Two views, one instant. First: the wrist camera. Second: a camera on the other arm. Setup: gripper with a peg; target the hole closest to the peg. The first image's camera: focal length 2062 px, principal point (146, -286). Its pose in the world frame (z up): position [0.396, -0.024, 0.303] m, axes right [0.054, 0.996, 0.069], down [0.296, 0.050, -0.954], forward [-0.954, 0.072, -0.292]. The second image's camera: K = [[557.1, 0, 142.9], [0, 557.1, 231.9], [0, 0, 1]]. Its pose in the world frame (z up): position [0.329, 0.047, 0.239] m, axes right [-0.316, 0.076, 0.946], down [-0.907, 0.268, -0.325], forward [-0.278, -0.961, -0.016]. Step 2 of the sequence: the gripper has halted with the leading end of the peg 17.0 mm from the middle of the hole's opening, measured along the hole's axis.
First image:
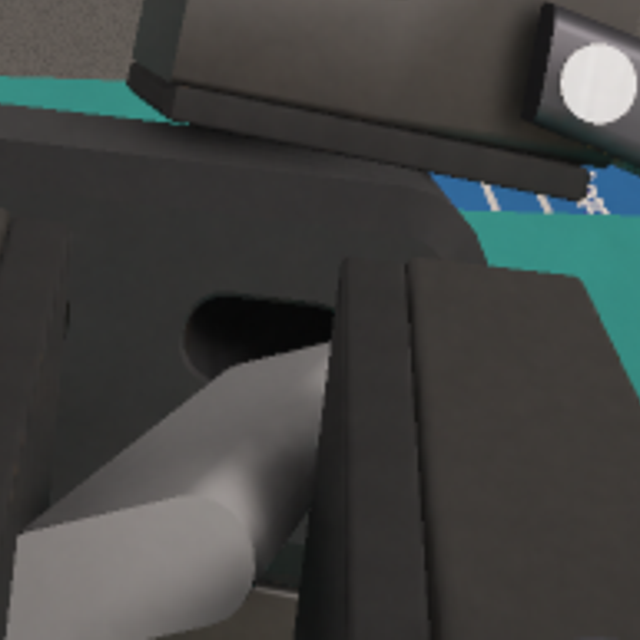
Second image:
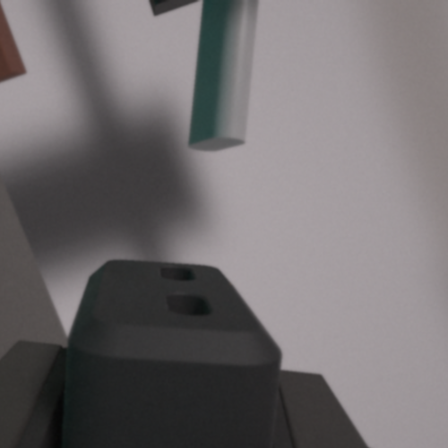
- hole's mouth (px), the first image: (269, 345)
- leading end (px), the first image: (298, 392)
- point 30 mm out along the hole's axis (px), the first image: (280, 503)
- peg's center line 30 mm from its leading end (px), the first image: (145, 549)
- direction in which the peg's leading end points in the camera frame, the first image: [0.22, 0.16, 0.96]
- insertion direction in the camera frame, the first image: [0.04, 0.11, 0.99]
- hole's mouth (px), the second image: (187, 302)
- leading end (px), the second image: (215, 144)
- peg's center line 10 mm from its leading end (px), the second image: (224, 48)
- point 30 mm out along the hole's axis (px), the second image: (212, 12)
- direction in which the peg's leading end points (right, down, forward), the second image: [-0.10, 0.99, -0.04]
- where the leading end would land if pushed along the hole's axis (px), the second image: (201, 306)
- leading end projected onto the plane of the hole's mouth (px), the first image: (289, 320)
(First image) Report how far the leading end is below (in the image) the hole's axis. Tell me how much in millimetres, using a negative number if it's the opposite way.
-1
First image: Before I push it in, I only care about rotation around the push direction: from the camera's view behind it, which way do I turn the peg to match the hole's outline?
Clockwise
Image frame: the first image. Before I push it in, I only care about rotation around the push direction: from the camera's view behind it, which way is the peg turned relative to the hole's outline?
Counterclockwise
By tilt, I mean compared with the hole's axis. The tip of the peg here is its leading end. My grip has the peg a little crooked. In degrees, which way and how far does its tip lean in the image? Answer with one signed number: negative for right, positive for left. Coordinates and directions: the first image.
-10°
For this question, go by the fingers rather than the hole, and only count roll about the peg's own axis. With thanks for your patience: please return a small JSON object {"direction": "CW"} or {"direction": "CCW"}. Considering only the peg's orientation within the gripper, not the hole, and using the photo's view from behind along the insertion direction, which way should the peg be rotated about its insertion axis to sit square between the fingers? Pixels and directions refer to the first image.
{"direction": "CW"}
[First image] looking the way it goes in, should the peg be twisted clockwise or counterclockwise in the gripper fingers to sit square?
clockwise
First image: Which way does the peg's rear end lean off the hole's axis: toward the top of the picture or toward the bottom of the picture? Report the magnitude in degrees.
up, 3°
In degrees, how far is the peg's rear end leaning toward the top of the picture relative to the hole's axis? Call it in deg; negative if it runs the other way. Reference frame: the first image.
3
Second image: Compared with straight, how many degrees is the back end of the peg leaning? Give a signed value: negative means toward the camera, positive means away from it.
+11°
